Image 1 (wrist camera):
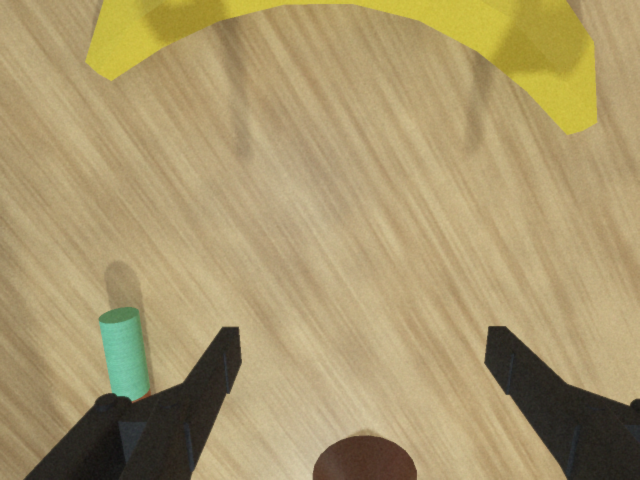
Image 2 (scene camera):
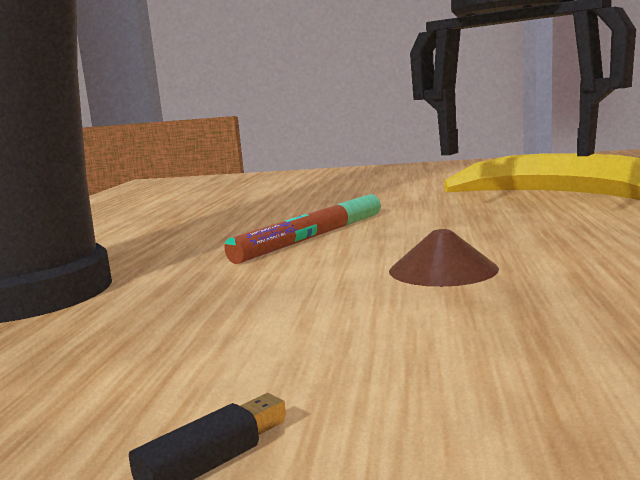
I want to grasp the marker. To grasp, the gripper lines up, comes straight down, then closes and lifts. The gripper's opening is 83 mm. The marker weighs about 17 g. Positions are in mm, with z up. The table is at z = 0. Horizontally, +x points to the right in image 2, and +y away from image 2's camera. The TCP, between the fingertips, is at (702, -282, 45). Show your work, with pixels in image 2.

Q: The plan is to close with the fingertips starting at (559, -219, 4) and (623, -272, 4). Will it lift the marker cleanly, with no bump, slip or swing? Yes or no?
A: Open fingertips: (297, 214) and (389, 223)
Their height above the table: 4 mm
Way in: clear.
The fingers overlap it by 12 mm from their tips.
Width at the pads: 15 mm
Once gripped, the pads press on it head-on.
Weight: about 17 g
Center of mass: (311, 224), 33 mm horizontally from the middle of where it's gripped
The pads can hold that.
Answer: Yes
